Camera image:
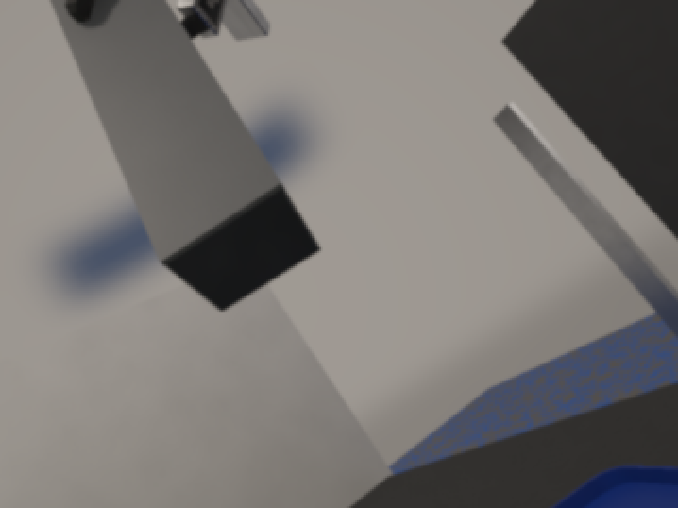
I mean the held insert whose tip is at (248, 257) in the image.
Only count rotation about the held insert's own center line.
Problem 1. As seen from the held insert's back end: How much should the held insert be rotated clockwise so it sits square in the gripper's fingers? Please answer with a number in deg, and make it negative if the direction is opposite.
10
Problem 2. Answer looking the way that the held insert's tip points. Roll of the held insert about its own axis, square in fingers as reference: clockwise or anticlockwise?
anticlockwise
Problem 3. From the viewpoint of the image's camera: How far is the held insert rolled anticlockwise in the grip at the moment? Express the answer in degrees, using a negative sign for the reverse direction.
-10
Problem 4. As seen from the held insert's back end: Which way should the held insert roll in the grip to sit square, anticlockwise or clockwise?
clockwise
